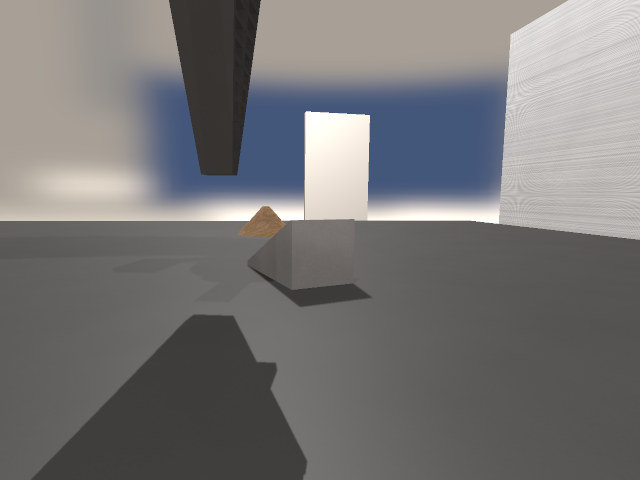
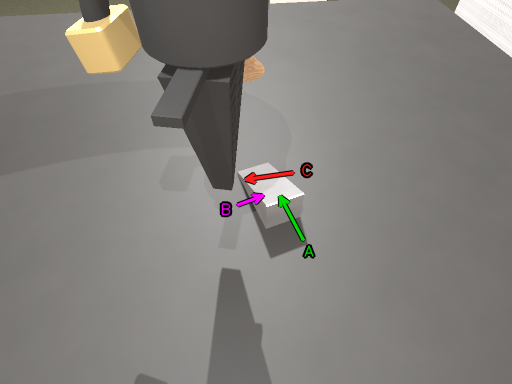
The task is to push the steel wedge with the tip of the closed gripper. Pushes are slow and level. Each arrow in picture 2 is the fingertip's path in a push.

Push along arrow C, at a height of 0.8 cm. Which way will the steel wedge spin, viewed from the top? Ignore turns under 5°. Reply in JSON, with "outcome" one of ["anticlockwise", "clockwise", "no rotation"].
{"outcome": "anticlockwise"}
